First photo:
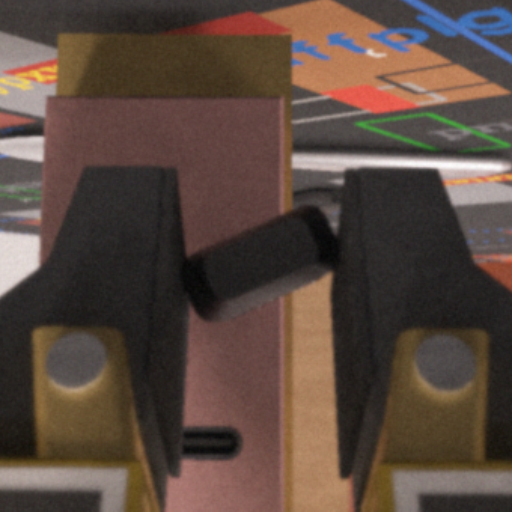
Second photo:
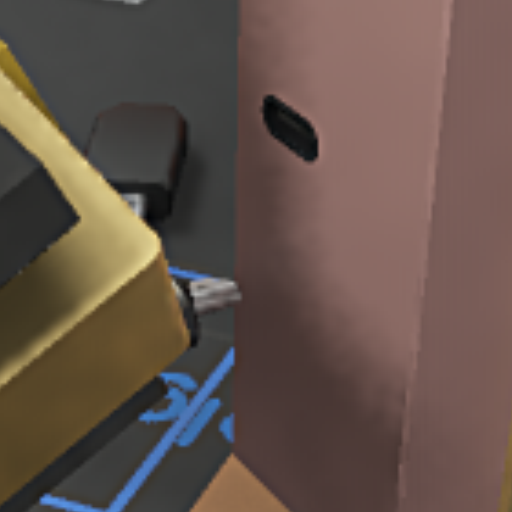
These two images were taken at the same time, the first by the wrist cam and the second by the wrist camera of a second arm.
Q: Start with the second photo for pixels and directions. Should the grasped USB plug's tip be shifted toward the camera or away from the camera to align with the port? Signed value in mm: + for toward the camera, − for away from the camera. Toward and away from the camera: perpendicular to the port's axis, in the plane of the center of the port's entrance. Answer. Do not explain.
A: 17.2
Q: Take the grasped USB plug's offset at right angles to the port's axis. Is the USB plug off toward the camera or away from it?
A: away
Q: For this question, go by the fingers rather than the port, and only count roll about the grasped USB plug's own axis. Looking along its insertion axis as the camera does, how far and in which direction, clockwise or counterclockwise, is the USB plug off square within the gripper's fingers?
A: It's 24° counterclockwise off square in the fingers.
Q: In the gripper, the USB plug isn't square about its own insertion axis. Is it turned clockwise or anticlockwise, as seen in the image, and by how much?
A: anticlockwise, 24°
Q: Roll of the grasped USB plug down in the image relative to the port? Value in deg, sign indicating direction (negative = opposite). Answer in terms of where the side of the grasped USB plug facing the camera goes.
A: -24
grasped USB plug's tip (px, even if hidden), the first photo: (260, 277)
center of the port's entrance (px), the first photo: (203, 443)
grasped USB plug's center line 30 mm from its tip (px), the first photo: (260, 262)
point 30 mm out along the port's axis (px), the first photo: (184, 484)
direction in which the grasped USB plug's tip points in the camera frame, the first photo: [0.01, 0.18, 0.98]
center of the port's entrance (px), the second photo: (290, 128)
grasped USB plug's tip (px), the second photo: (223, 290)
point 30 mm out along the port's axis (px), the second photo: (1, 202)
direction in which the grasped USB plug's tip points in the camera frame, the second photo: [0.85, -0.33, 0.40]
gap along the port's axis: 2.9 mm
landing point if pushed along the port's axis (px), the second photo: (247, 283)
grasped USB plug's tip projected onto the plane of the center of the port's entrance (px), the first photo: (260, 278)
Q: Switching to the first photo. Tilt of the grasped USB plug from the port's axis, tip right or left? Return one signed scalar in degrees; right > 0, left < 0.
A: 0
